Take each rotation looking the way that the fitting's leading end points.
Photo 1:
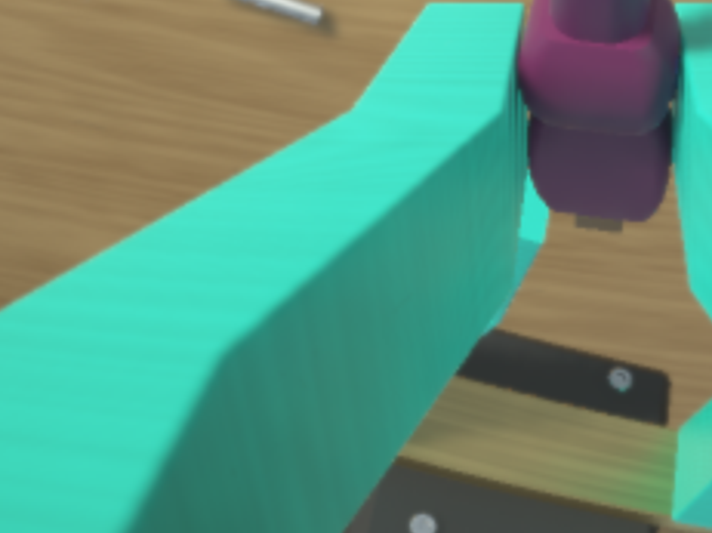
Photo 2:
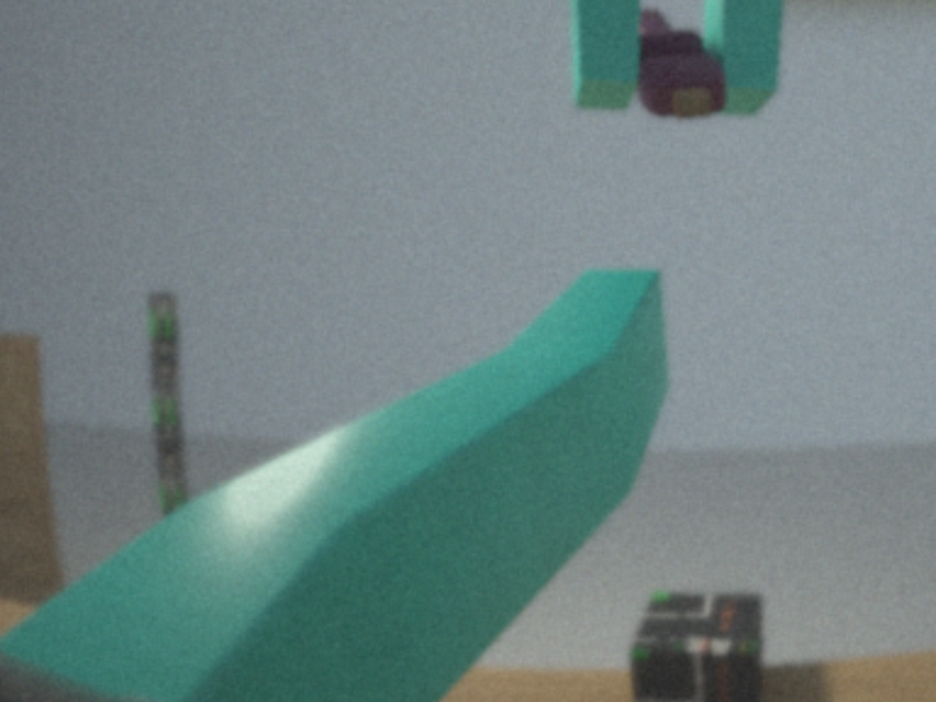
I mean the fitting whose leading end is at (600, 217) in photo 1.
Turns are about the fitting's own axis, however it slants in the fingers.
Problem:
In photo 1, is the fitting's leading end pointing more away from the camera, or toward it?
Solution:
away
